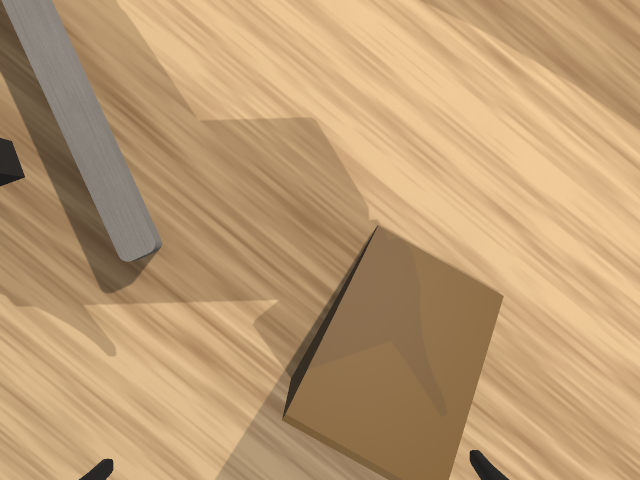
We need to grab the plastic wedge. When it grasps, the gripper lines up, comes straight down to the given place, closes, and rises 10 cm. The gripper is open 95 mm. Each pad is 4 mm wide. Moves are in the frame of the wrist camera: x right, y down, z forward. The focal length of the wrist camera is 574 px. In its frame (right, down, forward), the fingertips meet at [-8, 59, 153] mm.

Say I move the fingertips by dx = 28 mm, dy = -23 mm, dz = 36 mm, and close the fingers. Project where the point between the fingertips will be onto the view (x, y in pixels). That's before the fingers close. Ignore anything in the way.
[380, 349]

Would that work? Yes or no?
Yes

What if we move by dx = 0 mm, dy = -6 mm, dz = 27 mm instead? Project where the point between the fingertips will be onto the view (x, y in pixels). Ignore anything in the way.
[295, 407]
